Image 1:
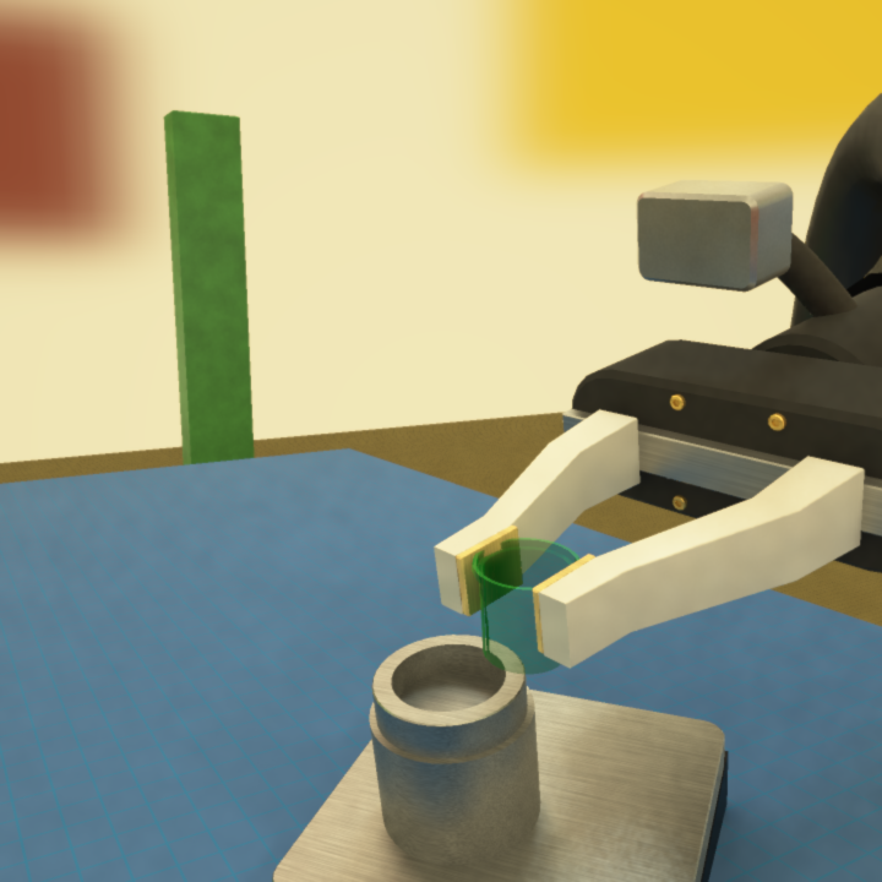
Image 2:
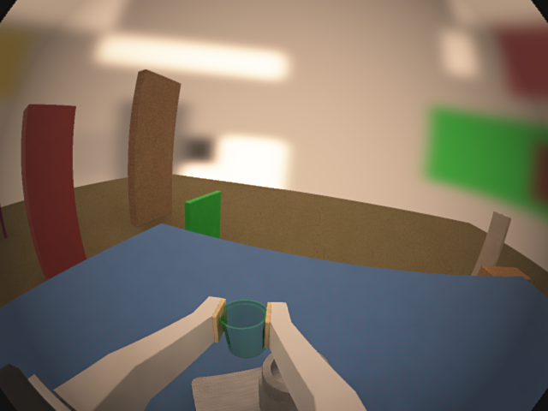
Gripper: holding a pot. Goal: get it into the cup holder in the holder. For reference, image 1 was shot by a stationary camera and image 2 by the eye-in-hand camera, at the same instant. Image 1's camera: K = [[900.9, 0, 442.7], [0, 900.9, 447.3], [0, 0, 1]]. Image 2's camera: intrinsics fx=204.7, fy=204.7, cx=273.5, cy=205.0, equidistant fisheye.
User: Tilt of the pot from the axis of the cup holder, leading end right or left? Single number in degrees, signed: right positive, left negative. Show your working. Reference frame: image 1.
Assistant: Leading end at [525, 649]
20 mm back along its center line: [526, 581]
If it were straight, that would be at [520, 581]
The difference has a component of 5.5 px right
At about 3.97 px/mm, that's 5.5 / 3.97 = 1.4 mm
Its tail end leans asin(1.4 / 20) = 4° that way, so its leading end points left
Answer: -4

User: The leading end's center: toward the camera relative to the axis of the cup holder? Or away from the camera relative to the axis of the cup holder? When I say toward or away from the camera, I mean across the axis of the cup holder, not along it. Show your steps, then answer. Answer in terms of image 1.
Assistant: Image 1: leading end at [525, 649], cup holder at [448, 675]
Image 2: leading end at [247, 345], cup holder at [296, 367]
Let g be the gap along the axis, d the offset away from image 1's camera, and s the offset to the right in image 1
s ≈ 21.7 mm
In image 1 it looks 4.7 mm out along the axis: 0.83 g + 0.56 d - 0.03 s = 4.7
In image 2 it looks -30.4 mm across the axis (right is positive): 0.85 d - 0.53 s = -30.4
Solving: g = 21.4 mm, d = -22.2 mm
Answer: Toward
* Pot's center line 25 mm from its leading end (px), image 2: [243, 313]
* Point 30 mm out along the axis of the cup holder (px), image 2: [301, 335]
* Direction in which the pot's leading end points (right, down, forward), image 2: [0.02, 0.99, 0.12]
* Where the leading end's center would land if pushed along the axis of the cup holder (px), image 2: [248, 367]
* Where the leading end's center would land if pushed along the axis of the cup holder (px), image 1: [529, 718]

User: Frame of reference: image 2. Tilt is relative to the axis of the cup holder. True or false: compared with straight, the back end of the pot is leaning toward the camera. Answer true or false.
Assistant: true

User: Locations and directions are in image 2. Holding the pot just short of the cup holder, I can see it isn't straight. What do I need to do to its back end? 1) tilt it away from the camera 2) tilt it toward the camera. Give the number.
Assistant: 1
